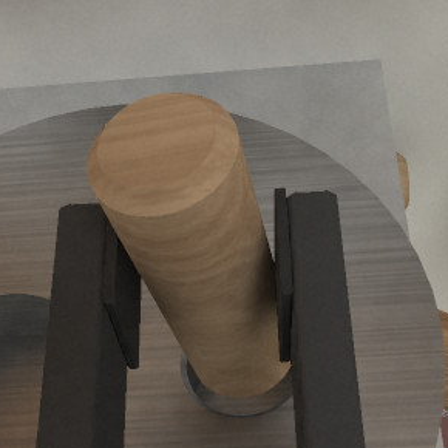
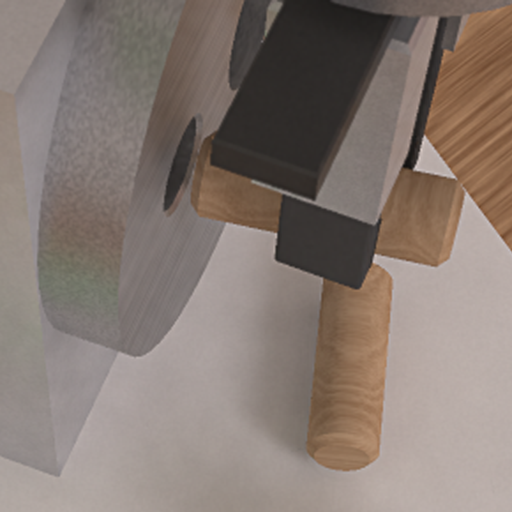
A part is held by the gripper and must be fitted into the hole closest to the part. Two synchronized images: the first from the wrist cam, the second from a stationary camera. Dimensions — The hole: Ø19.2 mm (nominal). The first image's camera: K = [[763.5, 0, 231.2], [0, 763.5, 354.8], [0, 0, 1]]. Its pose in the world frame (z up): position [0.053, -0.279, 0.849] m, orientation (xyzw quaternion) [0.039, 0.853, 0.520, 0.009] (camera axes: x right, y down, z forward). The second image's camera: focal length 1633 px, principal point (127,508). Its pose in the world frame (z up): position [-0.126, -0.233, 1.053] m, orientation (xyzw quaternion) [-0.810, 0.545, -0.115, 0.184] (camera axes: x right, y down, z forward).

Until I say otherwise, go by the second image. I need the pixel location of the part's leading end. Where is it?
(198,171)
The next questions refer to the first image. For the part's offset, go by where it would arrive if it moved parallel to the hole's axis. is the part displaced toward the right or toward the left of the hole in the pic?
toward the right
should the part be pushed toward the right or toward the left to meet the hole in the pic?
toward the left
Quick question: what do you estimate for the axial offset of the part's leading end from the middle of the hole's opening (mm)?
3 mm
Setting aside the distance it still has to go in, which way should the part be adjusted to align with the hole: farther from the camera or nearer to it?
Farther
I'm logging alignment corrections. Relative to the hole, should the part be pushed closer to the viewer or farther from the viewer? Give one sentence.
It should be pushed farther from the viewer.
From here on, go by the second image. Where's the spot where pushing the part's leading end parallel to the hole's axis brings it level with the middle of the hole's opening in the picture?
(182,165)
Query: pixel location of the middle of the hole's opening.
(183,165)
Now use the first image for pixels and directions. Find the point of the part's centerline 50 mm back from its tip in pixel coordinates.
(158,145)
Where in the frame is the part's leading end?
(245,354)
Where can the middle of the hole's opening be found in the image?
(242,360)
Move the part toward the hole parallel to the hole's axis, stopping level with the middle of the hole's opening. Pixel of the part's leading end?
(246,364)
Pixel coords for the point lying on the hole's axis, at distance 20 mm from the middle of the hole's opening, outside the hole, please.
(233,298)
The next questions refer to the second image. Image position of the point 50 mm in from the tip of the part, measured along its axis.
(451,224)
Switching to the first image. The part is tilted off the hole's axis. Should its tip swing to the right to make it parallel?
no
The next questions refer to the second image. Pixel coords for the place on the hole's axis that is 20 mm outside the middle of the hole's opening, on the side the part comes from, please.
(279,196)
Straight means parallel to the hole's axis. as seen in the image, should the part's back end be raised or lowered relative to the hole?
it should be lowered.
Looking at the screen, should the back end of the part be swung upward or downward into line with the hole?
downward
